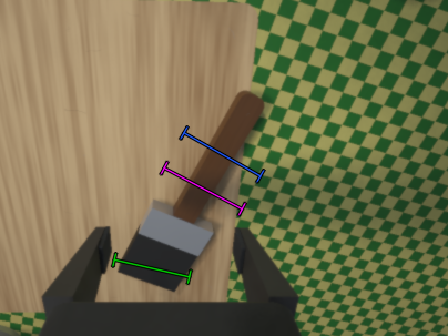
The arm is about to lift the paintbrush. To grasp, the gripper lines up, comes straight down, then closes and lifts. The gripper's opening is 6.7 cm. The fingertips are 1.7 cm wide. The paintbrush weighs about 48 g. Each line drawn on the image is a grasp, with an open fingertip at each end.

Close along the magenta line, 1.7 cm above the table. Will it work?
No.
